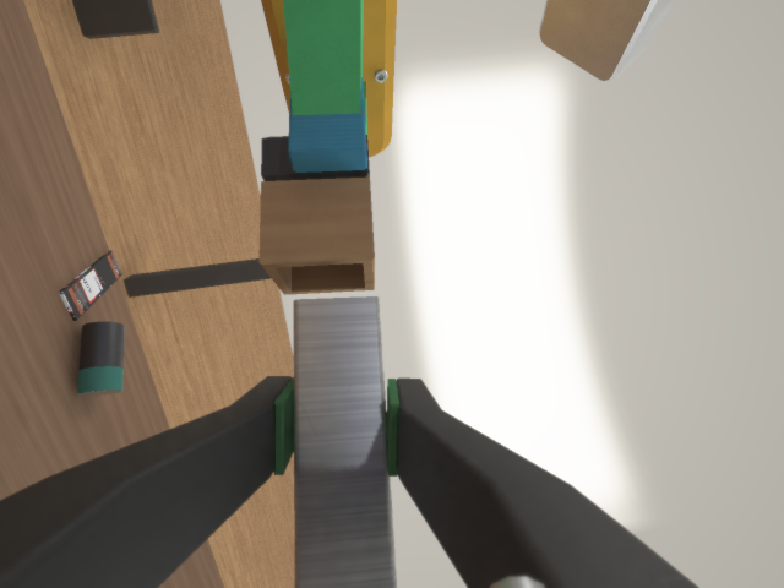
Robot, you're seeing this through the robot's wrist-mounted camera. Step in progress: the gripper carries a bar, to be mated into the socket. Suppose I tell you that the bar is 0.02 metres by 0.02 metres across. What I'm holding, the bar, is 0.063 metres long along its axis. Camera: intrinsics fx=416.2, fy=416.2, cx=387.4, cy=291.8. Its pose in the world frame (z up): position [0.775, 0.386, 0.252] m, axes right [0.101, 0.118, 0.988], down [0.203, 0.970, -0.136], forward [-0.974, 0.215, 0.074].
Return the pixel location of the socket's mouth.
x=324, y=278
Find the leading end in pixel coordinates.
x=337, y=308
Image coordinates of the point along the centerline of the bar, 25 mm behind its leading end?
x=340, y=410
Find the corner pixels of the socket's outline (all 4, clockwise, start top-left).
x=274, y=267, x=363, y=263, x=365, y=288, x=291, y=292
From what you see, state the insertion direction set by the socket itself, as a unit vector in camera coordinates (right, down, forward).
[-0.06, -0.96, 0.27]
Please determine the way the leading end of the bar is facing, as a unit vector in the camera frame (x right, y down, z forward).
[-0.07, -0.96, 0.27]
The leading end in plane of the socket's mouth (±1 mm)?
No
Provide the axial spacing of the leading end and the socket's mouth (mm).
7.7
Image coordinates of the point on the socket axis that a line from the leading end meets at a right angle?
x=324, y=308
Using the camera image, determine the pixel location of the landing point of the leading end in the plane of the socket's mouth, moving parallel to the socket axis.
x=336, y=279
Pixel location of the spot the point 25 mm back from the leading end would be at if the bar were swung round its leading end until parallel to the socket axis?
x=340, y=410
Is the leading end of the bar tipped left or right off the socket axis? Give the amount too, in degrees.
0°
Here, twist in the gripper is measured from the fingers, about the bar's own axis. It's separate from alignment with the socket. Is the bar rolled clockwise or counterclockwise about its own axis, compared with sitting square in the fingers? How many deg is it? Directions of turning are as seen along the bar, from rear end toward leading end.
4° clockwise
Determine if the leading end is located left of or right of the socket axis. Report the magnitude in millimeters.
3.1 mm right
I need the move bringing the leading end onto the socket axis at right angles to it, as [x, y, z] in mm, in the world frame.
[0.7, -0.7, -3.1]
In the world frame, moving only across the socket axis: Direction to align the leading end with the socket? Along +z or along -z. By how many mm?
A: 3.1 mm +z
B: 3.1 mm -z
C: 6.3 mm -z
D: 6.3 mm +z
B
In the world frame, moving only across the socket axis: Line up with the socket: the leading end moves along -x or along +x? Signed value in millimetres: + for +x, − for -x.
0.7
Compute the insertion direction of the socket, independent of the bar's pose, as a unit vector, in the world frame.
[-0.47, -0.88, 0.09]
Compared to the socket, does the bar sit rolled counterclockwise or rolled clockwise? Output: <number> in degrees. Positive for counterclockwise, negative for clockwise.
-4
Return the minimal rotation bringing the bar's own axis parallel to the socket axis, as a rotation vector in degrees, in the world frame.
[0, 0, 0]
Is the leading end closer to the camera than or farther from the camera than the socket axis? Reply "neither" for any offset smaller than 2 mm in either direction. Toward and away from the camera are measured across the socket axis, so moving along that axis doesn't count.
neither
